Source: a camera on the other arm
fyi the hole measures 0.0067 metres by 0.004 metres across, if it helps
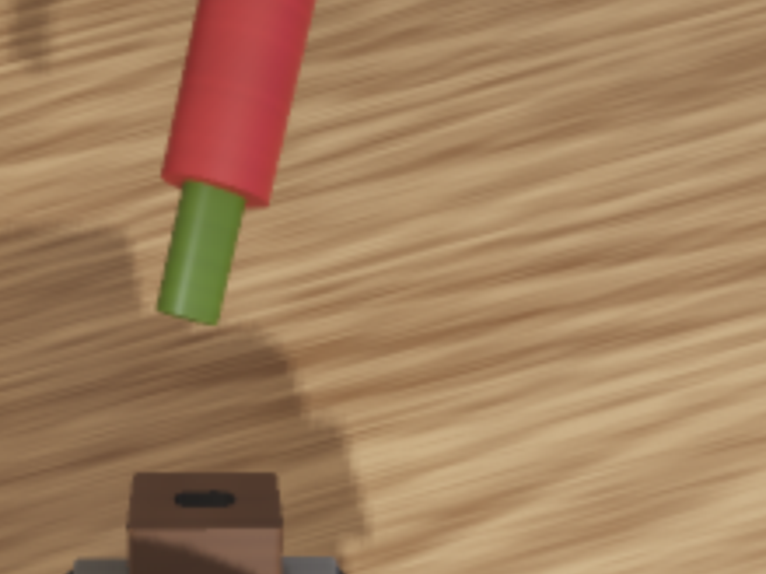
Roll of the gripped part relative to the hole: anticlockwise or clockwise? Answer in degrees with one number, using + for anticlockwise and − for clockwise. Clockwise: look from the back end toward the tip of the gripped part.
27
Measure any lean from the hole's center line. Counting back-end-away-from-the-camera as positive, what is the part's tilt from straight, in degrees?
22 degrees
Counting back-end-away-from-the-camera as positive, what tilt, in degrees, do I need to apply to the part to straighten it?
-22 degrees
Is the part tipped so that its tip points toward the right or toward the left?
Its tip points toward the left.
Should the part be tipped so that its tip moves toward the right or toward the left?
Its tip should move toward the right.
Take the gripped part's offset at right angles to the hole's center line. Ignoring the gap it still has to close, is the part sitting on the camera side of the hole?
Yes
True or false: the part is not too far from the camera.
True
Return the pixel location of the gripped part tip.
[186, 318]
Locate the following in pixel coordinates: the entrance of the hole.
[204, 499]
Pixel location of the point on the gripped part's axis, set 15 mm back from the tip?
[222, 155]
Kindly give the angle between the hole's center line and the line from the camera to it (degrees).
63
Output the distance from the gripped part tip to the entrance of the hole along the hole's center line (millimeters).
20.3
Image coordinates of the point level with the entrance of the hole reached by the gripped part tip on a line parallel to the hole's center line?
[189, 509]
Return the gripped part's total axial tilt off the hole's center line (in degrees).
26
